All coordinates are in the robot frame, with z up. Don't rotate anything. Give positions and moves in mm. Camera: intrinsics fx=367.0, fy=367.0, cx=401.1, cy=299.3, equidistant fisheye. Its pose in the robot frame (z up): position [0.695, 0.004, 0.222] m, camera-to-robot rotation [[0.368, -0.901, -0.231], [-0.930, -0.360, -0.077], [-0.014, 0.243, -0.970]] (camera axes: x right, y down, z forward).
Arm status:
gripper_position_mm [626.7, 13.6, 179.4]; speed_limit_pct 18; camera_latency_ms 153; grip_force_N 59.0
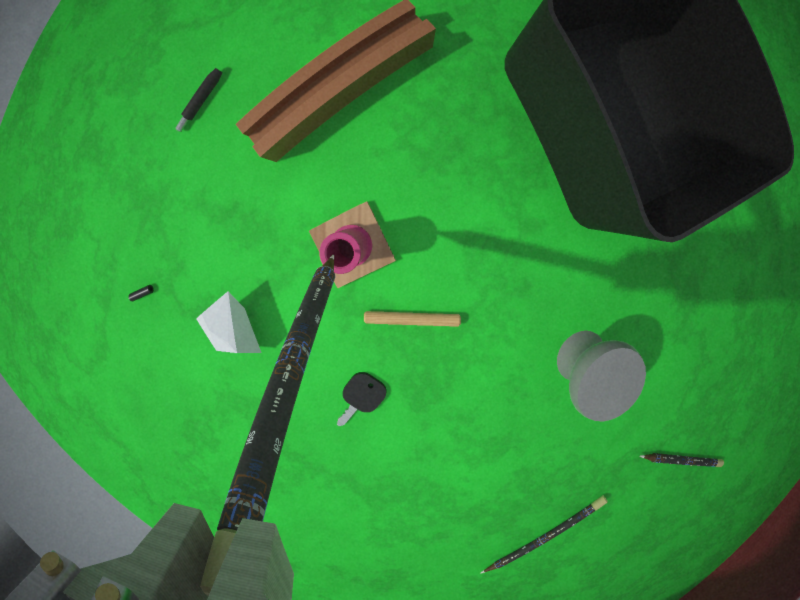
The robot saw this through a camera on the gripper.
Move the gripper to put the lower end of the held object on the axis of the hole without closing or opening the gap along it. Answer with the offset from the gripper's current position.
[0.6, -1.4, 0.0]
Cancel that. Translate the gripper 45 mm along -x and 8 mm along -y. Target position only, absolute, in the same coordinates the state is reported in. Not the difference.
[581.7, 5.6, 179.4]
